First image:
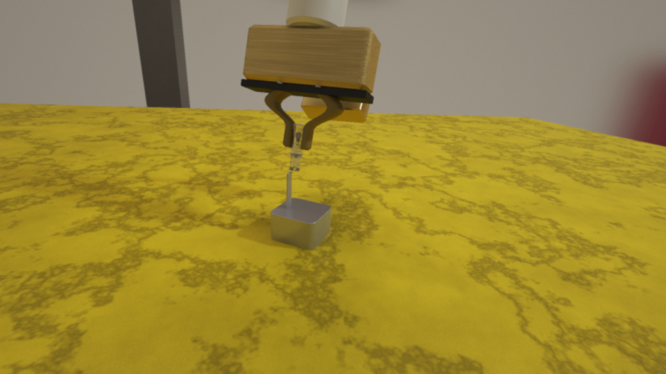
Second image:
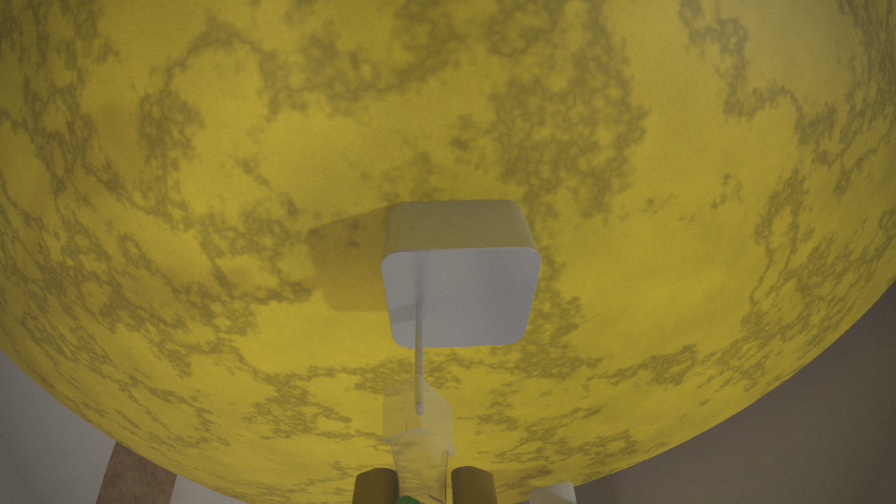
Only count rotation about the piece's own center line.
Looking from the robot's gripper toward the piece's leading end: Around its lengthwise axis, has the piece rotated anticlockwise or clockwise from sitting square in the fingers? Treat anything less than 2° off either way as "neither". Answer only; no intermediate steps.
Anticlockwise

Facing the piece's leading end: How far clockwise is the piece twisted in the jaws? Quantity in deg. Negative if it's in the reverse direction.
27

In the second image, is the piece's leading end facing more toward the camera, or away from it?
Away
